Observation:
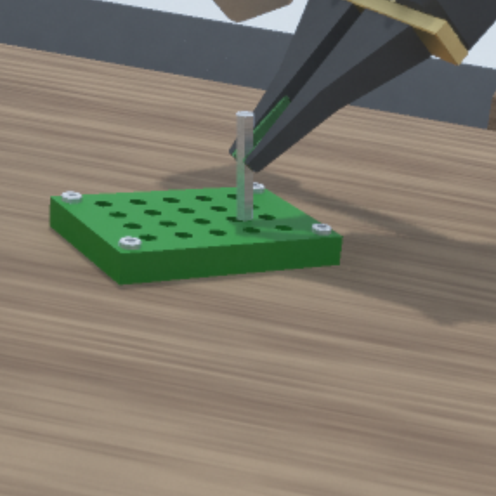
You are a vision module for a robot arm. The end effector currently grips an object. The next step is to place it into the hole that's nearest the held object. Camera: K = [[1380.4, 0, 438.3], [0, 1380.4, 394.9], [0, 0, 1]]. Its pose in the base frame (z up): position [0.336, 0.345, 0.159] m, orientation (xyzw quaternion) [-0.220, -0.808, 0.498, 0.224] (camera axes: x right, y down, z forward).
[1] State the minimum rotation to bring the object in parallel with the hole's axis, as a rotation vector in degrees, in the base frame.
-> [-1, -4, 0]
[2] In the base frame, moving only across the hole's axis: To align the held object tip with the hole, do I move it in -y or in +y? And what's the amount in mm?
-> -y, 1 mm
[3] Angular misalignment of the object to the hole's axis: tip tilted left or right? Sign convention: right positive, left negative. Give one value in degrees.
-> +5
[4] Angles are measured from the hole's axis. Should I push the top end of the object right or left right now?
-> Right
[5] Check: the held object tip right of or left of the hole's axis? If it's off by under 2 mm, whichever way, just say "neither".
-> Right
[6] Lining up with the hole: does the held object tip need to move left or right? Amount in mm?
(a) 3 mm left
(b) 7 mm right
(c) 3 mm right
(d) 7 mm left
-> a
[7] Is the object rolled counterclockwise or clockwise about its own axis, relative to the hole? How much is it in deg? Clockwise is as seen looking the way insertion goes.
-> Hard to tell from this view: probably between 37° clockwise and 6° counterclockwise. I'd look again from closer, or from another side.
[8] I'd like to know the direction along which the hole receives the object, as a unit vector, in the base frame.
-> [0.00, 0.00, -1.00]
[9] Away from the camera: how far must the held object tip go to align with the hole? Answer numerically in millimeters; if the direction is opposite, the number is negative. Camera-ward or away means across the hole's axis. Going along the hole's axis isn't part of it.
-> 0
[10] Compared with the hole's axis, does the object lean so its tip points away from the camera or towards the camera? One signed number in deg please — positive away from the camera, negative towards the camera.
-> +1
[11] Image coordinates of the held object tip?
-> [244, 219]
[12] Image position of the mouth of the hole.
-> [234, 219]
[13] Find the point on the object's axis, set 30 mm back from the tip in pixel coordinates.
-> [245, 134]
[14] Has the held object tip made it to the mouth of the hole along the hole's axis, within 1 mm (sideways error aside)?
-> Yes
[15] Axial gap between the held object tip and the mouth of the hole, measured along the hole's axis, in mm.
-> 0 mm
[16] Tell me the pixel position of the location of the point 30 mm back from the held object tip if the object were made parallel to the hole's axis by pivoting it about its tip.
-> [252, 134]
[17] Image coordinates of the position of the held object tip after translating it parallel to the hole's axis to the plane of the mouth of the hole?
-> [244, 220]
